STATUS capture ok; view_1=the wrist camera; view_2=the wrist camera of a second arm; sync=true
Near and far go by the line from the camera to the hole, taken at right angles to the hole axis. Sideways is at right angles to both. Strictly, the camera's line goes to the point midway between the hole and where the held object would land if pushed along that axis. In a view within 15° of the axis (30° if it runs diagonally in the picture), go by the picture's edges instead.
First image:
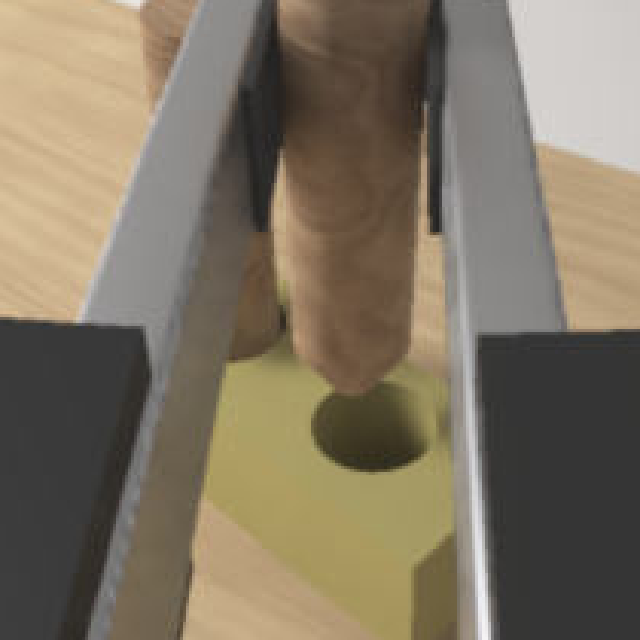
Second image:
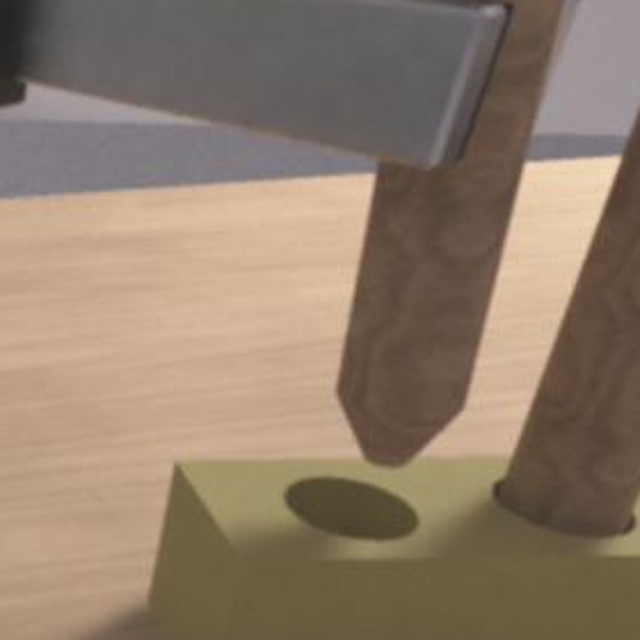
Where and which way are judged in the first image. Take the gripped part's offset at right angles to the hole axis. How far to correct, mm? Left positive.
-3.5 mm
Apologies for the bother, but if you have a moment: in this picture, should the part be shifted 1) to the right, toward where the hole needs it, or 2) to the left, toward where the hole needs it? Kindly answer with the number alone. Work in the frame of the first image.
1
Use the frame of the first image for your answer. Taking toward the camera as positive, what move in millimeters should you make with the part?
2.4 mm
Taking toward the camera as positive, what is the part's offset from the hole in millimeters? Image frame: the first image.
-2.4 mm
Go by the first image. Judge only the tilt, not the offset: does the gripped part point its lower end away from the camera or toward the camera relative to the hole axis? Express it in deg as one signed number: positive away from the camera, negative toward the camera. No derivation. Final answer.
4
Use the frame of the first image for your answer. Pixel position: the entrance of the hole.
(373, 425)
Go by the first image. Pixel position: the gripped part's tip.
(352, 380)
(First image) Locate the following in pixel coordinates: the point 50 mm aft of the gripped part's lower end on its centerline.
(352, 156)
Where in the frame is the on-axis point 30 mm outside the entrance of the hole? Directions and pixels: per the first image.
(372, 302)
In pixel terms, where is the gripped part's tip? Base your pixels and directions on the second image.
(385, 458)
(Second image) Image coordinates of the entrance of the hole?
(350, 507)
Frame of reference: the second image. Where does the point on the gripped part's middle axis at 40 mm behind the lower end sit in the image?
(434, 232)
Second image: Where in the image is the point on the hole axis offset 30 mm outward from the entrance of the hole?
(395, 350)
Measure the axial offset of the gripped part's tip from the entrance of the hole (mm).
9.4 mm
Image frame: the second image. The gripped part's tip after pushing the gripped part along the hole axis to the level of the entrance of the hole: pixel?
(371, 504)
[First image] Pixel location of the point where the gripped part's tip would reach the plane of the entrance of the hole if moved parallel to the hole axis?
(353, 415)
